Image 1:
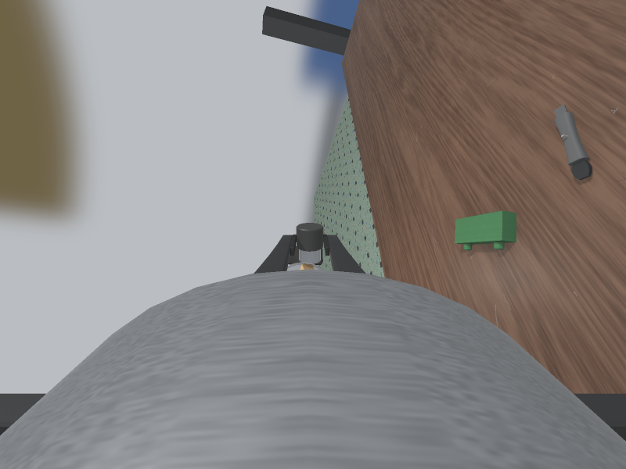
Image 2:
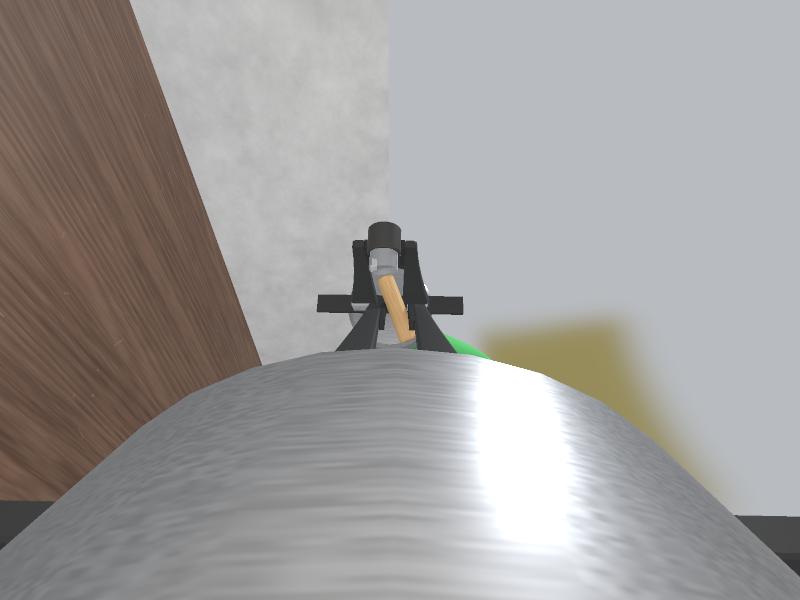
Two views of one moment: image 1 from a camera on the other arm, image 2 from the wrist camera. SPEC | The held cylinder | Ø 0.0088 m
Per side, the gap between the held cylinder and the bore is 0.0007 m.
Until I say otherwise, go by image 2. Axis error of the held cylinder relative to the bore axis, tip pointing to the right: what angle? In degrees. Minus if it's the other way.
-21.4
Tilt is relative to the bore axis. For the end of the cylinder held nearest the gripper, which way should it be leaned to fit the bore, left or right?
left
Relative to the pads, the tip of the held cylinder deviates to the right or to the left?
left
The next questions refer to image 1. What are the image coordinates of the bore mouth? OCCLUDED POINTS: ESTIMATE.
(309, 259)
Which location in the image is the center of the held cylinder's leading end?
(308, 265)
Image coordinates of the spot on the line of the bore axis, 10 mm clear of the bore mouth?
(309, 273)
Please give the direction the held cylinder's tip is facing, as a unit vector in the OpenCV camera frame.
[0.36, -0.89, -0.28]
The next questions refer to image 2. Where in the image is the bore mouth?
(383, 270)
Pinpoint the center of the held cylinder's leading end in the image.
(384, 277)
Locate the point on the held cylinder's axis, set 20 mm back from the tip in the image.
(398, 312)
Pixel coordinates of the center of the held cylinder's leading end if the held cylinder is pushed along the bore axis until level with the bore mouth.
(384, 271)
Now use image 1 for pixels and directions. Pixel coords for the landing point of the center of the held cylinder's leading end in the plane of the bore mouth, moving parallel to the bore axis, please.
(308, 260)
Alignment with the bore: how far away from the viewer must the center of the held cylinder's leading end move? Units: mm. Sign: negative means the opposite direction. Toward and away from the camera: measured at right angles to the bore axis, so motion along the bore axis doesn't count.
1.7
